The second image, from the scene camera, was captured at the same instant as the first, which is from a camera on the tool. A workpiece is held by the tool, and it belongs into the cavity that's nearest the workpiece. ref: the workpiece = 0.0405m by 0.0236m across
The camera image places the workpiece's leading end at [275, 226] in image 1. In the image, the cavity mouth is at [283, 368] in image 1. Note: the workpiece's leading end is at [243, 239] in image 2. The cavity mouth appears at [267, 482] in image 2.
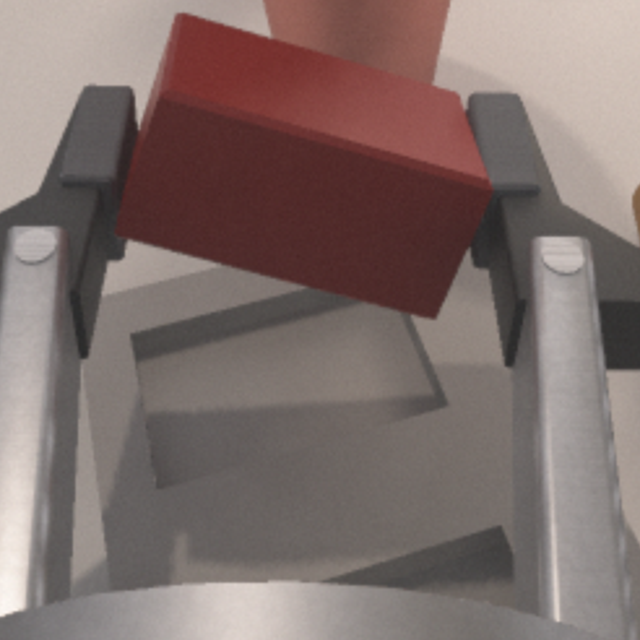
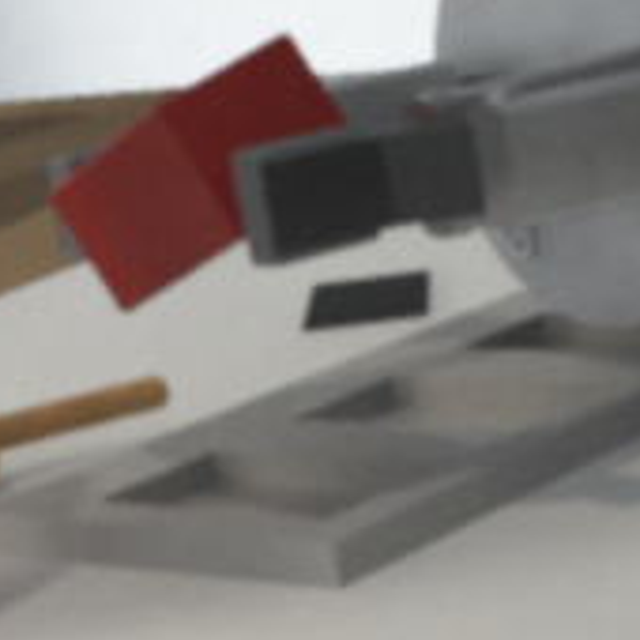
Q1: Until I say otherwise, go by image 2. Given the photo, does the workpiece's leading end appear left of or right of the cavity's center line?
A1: Right

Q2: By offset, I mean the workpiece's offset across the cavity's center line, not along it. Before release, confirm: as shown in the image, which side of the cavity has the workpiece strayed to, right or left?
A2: Right

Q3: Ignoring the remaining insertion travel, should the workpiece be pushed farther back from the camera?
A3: No.

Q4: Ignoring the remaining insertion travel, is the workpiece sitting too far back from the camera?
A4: Yes.

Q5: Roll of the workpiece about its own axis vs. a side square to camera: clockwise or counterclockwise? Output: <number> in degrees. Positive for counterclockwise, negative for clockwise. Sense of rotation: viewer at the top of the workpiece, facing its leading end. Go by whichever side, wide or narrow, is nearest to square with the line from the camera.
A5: 30

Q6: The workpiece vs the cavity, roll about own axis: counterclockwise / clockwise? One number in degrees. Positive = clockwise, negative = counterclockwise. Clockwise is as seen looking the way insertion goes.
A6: 16

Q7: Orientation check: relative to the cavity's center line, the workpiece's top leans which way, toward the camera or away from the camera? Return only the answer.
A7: Away

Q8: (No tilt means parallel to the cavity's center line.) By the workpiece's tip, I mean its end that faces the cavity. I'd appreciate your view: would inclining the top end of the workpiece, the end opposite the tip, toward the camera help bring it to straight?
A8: Yes

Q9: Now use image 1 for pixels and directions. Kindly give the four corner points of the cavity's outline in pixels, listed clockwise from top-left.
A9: [129, 333], [389, 266], [449, 406], [157, 490]

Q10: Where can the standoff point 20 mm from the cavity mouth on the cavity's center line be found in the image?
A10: [276, 282]

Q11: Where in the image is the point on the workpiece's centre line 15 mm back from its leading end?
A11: [312, 129]

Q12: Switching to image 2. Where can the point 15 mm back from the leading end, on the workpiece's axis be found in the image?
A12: [184, 147]

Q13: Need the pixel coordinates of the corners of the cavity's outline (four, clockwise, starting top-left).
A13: [95, 500], [214, 450], [443, 464], [327, 519]

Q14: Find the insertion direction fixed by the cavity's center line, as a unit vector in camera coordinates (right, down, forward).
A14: [0.14, 0.97, 0.22]

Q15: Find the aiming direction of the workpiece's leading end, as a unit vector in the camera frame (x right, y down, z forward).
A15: [0.53, 0.84, 0.06]

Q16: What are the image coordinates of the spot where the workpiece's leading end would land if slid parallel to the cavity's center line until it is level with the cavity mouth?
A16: [279, 478]

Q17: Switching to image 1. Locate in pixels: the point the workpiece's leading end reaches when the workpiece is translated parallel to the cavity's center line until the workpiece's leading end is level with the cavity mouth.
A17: [287, 383]
